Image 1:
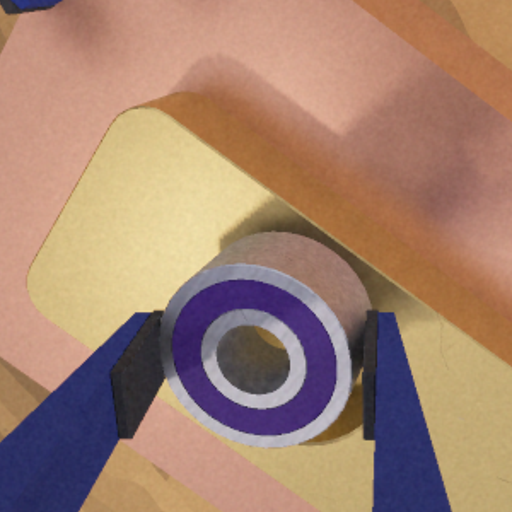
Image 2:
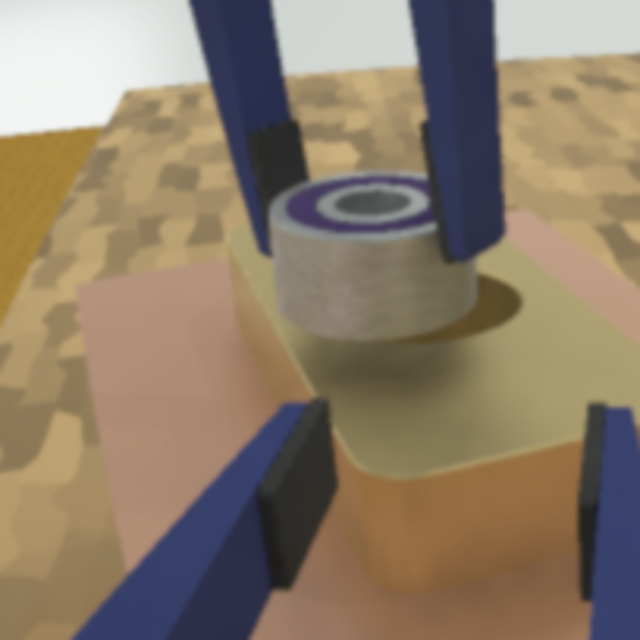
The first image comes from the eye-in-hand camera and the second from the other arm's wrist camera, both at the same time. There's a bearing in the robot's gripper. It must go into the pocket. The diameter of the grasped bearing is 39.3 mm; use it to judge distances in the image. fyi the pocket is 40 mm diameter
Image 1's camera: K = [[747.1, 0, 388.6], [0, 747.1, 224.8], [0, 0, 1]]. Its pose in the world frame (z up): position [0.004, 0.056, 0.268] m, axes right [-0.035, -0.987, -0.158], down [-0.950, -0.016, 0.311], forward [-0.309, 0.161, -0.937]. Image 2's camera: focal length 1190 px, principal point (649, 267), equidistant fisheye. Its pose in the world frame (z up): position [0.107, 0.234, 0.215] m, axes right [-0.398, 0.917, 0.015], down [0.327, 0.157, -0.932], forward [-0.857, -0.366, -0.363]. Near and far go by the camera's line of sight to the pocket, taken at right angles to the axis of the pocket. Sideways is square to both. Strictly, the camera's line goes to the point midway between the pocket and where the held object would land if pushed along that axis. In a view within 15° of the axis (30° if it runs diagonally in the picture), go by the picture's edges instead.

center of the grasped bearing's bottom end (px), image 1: (284, 318)
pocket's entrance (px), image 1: (298, 369)
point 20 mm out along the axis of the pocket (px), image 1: (272, 416)
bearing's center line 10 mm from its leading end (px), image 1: (268, 339)
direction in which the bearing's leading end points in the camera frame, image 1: [0.19, -0.31, 0.93]
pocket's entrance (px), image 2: (425, 301)
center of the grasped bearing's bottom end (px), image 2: (376, 295)
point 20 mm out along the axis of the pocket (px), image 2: (420, 209)
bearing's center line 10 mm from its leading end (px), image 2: (374, 247)
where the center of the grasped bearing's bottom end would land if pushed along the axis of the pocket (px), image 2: (379, 330)
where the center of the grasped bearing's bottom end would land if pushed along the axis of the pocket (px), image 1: (294, 304)

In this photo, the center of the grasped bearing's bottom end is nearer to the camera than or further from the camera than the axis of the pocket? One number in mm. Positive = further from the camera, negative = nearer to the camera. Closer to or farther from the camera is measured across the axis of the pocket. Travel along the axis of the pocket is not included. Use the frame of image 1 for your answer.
-14

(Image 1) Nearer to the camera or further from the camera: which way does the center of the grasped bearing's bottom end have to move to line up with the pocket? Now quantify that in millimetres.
further, 14 mm

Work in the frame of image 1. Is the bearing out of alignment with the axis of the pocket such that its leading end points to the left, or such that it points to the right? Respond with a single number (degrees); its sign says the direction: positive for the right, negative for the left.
+2

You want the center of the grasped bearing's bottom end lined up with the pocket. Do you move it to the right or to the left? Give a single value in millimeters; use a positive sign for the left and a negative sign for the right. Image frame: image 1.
-9

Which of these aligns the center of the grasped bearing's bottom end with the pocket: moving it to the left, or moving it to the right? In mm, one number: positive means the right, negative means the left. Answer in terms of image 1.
+9

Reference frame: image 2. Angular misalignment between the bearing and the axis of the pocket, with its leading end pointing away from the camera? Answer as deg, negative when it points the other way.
+1

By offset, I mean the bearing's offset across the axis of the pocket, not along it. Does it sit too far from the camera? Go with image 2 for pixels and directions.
No.
